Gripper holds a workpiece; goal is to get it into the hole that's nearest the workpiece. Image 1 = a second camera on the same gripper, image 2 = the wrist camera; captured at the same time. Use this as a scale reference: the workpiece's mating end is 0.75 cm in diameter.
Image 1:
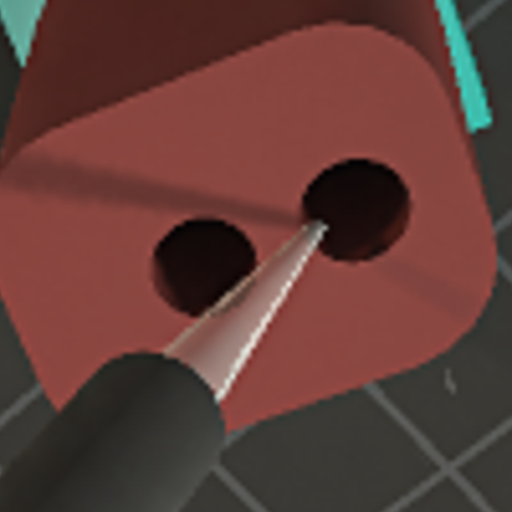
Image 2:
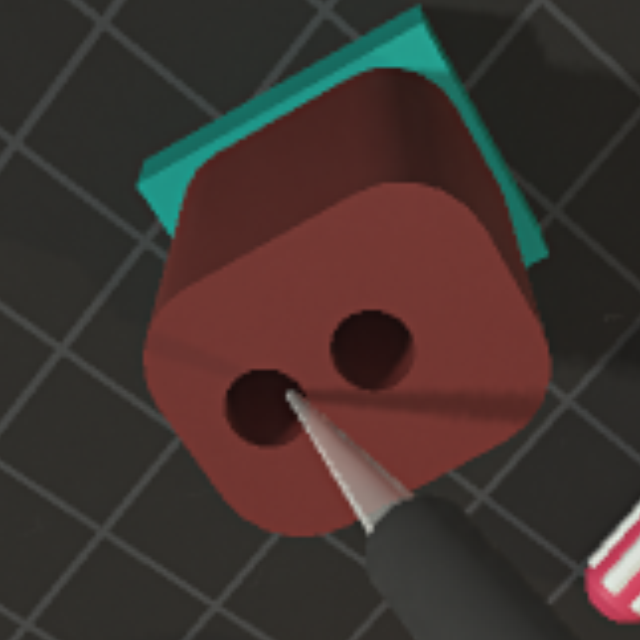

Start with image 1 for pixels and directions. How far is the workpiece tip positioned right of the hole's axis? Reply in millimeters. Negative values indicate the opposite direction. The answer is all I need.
-4
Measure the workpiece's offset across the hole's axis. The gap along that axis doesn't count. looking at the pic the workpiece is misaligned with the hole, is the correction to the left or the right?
to the right
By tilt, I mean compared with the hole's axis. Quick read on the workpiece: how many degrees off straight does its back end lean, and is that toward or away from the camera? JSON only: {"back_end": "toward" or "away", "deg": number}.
{"back_end": "toward", "deg": 3}
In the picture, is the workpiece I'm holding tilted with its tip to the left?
No
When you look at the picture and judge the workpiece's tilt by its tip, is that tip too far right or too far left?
The tip is too far right.
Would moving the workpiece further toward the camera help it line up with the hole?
Yes
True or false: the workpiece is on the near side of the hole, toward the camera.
False
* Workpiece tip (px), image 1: (317, 226)
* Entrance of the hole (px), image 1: (355, 211)
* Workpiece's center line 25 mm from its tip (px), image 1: (239, 318)
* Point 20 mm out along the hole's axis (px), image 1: (363, 290)
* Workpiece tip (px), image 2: (292, 395)
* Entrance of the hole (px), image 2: (266, 408)
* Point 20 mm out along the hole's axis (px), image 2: (261, 472)
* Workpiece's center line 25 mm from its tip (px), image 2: (352, 467)
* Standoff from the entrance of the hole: 0 mm
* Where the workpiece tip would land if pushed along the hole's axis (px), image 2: (292, 394)
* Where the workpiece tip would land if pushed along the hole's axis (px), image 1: (317, 225)
